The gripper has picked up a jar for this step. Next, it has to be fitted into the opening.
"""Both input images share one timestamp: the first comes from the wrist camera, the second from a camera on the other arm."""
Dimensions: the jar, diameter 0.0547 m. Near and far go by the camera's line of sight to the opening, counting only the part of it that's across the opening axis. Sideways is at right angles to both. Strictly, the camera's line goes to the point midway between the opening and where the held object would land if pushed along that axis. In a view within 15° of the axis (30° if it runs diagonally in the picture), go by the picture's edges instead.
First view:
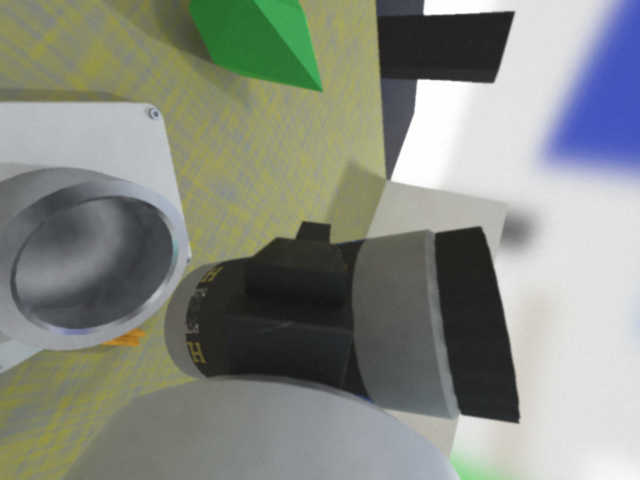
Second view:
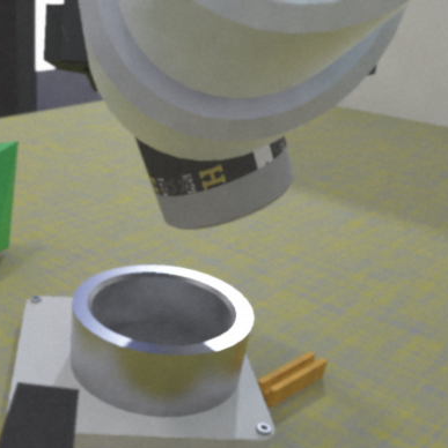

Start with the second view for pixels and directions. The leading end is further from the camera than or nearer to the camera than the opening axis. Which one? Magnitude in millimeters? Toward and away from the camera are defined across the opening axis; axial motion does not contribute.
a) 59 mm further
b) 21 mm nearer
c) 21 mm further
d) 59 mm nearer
c
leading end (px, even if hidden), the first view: (216, 317)
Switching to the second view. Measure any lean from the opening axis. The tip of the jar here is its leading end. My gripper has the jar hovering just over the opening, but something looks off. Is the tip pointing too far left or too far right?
Too far right.
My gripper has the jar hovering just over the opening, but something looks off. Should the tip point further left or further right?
Further left.
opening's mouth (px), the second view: (161, 304)
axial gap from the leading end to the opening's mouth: 43 mm
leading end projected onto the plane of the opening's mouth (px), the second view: (211, 289)
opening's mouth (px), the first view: (115, 265)
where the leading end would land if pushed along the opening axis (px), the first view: (159, 288)
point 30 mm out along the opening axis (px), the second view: (169, 241)
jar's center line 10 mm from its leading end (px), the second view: (221, 179)
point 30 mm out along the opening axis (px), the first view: (158, 287)
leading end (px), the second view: (227, 201)
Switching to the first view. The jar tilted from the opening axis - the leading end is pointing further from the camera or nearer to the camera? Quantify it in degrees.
19 degrees further
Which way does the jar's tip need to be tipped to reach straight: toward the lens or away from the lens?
Toward the lens, by 19°.
